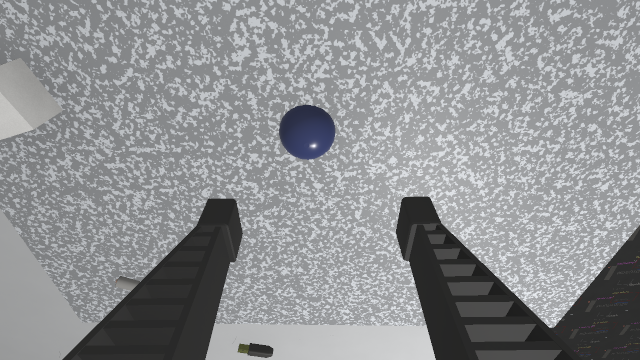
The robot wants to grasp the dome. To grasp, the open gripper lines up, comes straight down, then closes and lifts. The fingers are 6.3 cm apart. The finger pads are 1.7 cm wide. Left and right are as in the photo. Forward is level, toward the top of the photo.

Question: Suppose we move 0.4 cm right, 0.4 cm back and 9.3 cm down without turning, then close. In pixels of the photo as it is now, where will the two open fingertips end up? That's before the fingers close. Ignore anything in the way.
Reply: (275, 123) and (373, 122)

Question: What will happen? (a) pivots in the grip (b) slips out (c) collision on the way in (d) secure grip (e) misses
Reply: b

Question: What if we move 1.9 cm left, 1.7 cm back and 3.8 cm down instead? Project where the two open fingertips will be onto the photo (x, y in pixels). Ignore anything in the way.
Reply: (222, 191) and (342, 190)

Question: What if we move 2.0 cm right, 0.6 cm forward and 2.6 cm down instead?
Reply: (292, 168) and (431, 167)

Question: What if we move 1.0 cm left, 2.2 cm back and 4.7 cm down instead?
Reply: (243, 190) and (357, 189)

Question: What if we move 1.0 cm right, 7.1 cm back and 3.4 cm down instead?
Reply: (283, 265) and (386, 264)

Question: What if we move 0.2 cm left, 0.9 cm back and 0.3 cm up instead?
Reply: (237, 239) and (392, 238)

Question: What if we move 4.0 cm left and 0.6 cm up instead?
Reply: (131, 228) and (296, 226)

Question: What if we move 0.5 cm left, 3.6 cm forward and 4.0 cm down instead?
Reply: (233, 92) and (379, 91)

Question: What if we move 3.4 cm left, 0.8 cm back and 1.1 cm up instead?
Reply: (147, 251) and (312, 250)
